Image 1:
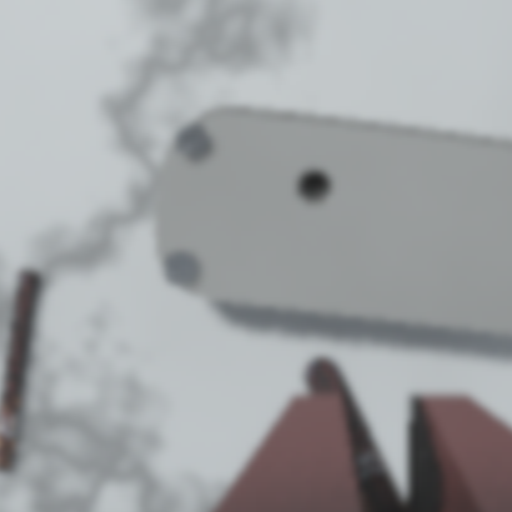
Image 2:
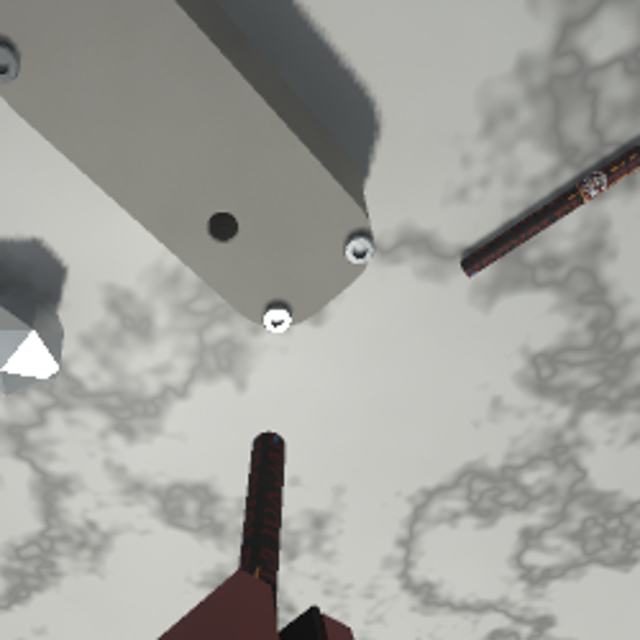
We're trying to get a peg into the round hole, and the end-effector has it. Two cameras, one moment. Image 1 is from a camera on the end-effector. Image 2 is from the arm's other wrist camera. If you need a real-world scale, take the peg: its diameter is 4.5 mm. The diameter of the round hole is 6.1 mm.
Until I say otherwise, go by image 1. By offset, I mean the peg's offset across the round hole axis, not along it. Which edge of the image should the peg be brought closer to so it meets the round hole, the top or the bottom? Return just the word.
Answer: top
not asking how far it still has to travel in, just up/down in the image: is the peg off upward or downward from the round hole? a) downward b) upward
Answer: a
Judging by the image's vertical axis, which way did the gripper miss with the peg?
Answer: Down
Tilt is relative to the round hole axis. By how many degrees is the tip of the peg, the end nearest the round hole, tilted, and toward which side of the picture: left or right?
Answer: 7° to the left
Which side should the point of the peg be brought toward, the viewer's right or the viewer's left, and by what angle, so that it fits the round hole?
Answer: The viewer's right, 7°
